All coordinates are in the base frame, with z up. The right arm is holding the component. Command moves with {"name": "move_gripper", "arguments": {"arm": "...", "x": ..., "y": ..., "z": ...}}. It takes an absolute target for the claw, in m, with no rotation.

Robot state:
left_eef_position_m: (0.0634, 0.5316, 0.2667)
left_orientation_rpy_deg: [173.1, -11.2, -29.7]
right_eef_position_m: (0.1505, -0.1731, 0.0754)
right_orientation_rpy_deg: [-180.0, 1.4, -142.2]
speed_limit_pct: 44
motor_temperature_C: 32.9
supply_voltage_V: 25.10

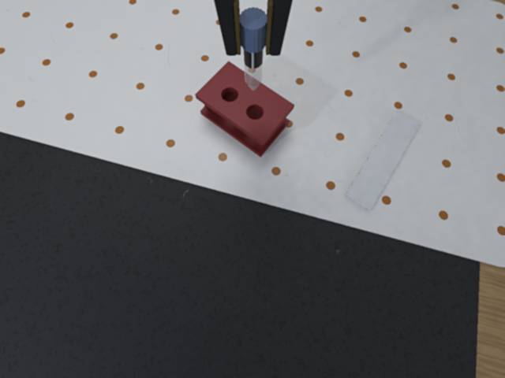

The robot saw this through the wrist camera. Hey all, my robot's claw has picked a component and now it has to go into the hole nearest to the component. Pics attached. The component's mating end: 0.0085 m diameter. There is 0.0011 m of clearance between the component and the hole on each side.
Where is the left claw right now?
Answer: (0.0634, 0.5316, 0.2667)

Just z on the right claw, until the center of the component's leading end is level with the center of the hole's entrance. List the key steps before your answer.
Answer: Now at (0.1505, -0.1731, 0.0754)
Move by (0.0000, 0.0000, -0.0234)
x: 0.1505 + 0.0000 = 0.1505
y: -0.1731 + 0.0000 = -0.1731
z: 0.0754 - 0.0234 = 0.0520
Final answer: {"name": "move_gripper", "arguments": {"arm": "right", "x": 0.1505, "y": -0.1731, "z": 0.0520}}

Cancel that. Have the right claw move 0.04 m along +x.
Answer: {"name": "move_gripper", "arguments": {"arm": "right", "x": 0.1905, "y": -0.1731, "z": 0.0754}}
